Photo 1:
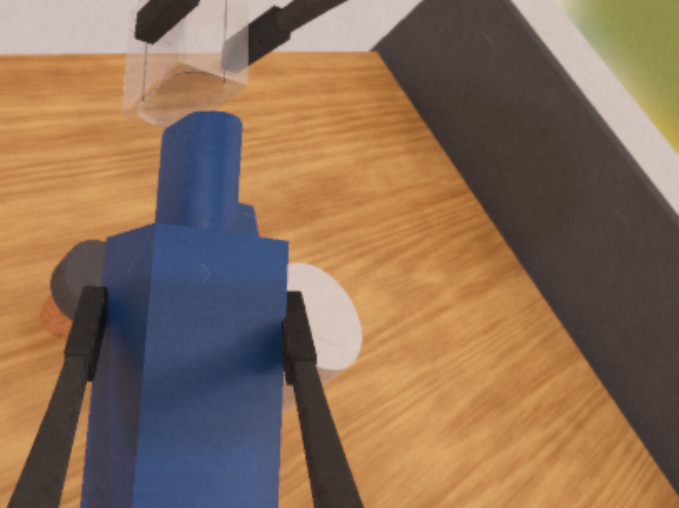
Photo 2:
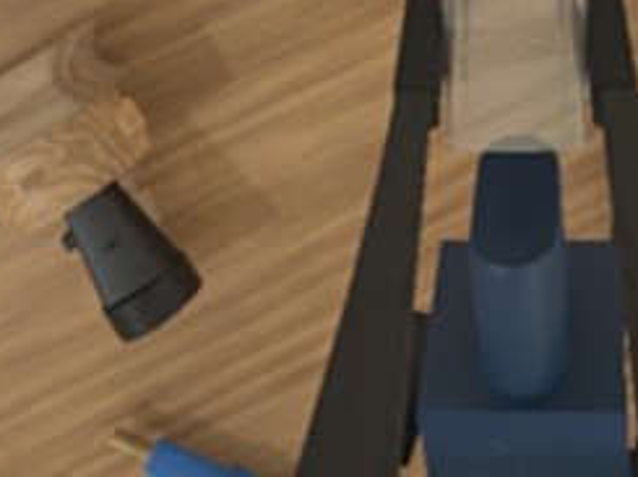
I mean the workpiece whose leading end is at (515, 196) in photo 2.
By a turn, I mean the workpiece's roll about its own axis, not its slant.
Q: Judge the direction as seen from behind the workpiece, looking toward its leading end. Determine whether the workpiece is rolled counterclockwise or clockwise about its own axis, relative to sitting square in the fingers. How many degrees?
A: 25 degrees clockwise
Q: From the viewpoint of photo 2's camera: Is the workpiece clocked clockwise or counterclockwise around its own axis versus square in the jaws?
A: counterclockwise
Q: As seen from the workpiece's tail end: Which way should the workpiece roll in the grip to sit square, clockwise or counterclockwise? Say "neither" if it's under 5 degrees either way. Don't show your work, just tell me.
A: counterclockwise
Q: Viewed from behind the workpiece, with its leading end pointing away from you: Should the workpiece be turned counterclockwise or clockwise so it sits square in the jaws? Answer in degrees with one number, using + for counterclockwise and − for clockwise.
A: 25
